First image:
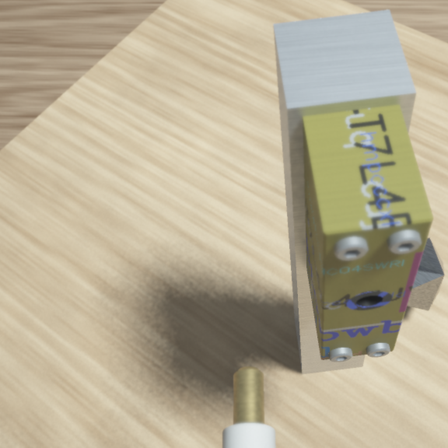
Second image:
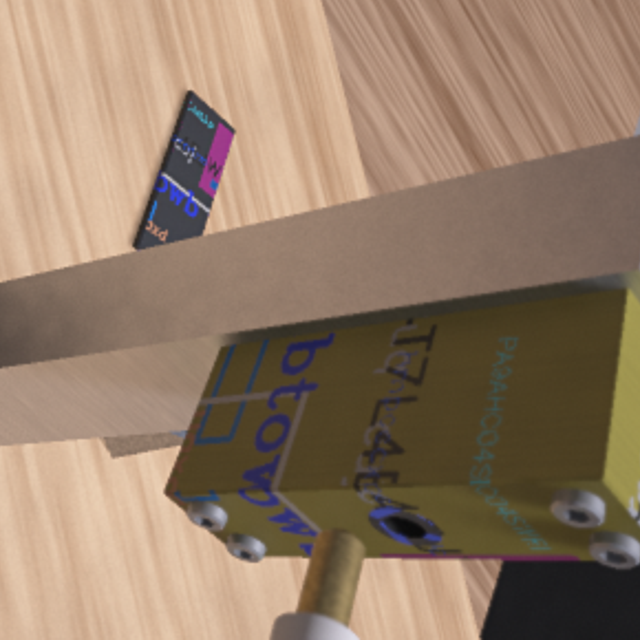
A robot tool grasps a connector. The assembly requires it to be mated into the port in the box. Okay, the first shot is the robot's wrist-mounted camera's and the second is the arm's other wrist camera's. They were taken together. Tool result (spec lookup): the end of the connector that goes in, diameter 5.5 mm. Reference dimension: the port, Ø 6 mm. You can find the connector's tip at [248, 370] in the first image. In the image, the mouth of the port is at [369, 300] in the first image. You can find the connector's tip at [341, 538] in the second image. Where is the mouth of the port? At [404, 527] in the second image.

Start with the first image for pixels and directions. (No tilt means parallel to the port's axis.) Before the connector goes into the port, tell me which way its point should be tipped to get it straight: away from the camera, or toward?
Toward

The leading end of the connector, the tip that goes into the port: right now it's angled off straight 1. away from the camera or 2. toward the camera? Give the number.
1

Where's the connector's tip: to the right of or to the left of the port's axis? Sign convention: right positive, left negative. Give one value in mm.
-26.1

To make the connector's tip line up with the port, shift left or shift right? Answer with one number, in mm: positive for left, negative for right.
-26.1

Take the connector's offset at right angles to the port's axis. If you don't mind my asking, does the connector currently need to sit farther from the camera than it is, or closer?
farther

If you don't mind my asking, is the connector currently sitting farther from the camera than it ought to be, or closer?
closer

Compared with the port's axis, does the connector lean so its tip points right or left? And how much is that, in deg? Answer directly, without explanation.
right, 4.2°

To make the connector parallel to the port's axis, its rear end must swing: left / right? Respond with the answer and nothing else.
right
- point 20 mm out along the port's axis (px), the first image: [389, 395]
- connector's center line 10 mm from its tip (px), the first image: [248, 426]
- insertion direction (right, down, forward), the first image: [-0.10, -0.80, 0.58]
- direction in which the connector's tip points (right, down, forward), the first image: [-0.02, -0.75, 0.66]
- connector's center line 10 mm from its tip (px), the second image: [319, 627]
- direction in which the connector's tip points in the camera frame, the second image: [0.27, -0.62, 0.74]
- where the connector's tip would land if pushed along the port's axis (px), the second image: [377, 410]
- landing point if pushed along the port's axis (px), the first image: [241, 291]
